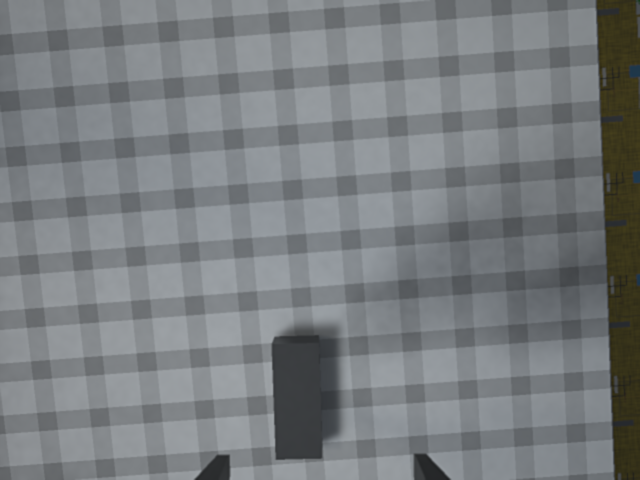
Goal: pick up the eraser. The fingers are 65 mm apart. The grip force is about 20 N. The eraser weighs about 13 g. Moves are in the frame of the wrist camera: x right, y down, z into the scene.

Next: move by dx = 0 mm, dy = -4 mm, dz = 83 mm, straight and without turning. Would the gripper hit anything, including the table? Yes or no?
Yes

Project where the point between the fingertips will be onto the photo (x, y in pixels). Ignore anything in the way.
(321, 372)

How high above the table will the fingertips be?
-21 mm
